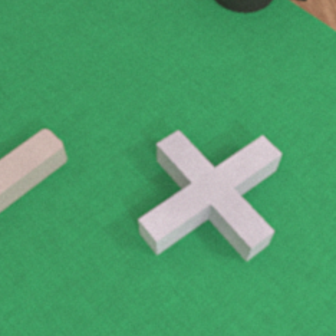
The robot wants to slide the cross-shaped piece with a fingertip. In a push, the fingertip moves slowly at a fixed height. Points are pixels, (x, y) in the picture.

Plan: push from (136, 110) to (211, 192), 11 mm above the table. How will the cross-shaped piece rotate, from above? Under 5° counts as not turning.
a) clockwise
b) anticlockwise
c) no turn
c
